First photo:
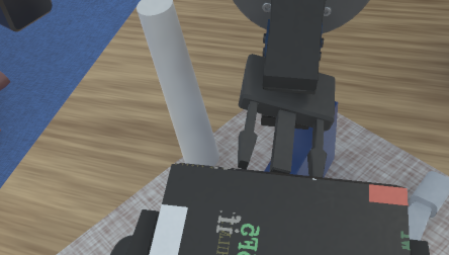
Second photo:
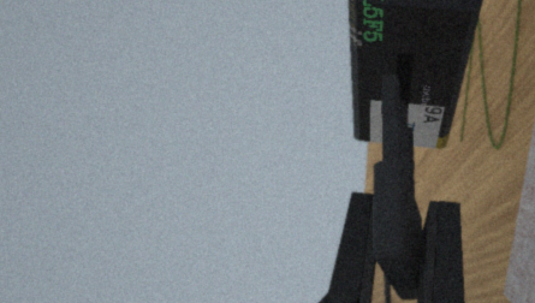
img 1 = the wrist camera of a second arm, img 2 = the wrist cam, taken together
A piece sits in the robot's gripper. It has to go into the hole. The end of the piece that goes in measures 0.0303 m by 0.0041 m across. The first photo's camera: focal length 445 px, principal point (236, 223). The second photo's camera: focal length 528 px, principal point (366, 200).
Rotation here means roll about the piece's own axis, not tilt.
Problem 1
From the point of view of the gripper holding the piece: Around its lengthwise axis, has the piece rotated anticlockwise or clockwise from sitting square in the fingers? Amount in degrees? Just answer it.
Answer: 13 degrees anticlockwise
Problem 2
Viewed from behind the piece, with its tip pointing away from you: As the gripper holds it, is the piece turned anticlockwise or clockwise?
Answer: Anticlockwise
